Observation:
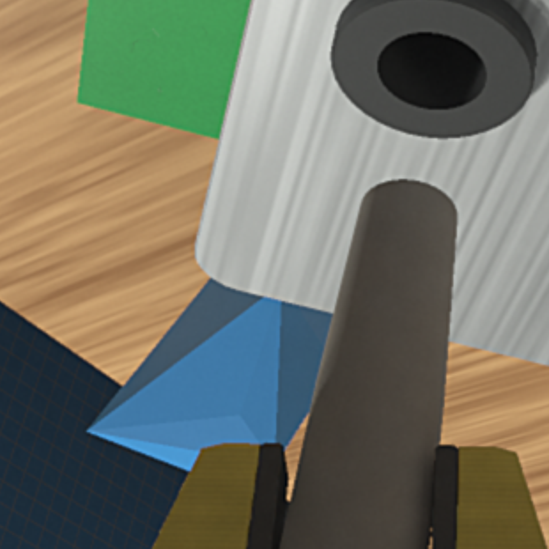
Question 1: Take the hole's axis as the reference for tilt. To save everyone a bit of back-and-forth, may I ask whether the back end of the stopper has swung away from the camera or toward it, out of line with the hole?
Toward
